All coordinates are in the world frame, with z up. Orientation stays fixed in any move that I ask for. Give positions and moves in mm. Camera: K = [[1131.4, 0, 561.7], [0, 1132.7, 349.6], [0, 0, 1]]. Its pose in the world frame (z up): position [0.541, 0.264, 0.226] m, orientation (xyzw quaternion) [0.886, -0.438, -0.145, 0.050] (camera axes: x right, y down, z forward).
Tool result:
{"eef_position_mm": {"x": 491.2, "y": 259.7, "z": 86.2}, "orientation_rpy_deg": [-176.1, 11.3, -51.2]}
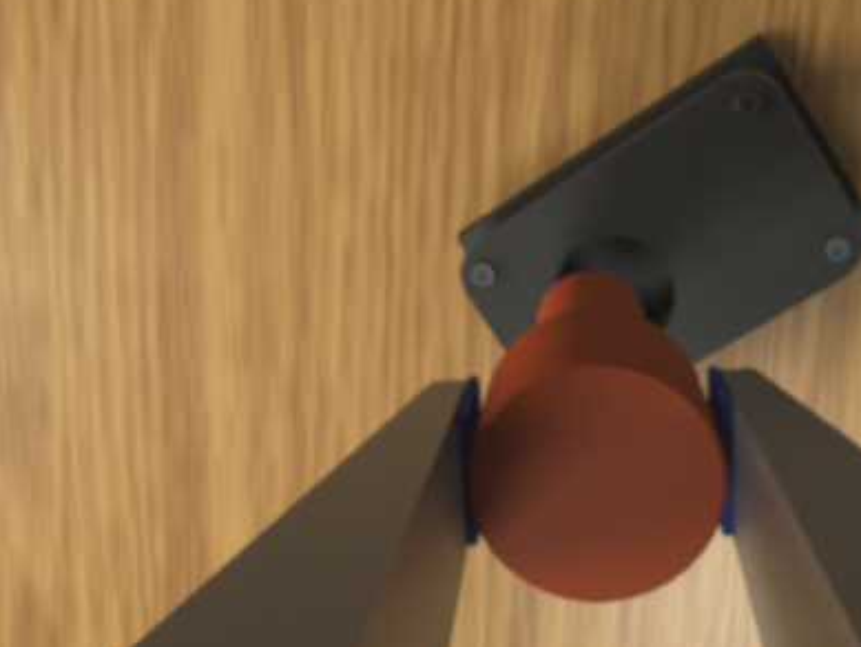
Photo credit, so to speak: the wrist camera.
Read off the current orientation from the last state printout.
[-176.1, 11.3, -51.2]

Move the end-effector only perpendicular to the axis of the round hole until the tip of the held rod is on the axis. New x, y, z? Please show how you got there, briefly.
Now at {"x": 491.2, "y": 259.7, "z": 86.2}
Move by {"x": 2.7, "y": -1.1, "z": 0.0}
x: 491.2 + 2.7 = 493.9
y: 259.7 - 1.1 = 258.6
z: 86.2 + 0.0 = 86.2
Answer: {"x": 493.9, "y": 258.6, "z": 86.2}

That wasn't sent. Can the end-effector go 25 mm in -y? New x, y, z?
{"x": 491.2, "y": 234.7, "z": 86.2}
